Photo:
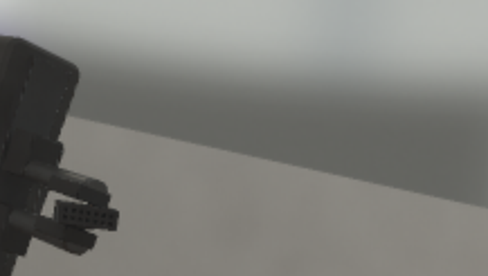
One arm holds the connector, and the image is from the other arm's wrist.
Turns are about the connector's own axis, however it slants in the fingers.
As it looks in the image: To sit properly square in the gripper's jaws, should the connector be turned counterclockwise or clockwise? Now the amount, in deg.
clockwise, 11°

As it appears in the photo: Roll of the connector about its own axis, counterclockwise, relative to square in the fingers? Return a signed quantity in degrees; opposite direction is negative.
11

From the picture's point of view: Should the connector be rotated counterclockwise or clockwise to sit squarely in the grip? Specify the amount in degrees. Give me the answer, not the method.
clockwise, 11°

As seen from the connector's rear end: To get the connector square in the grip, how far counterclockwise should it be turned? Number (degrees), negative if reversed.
11
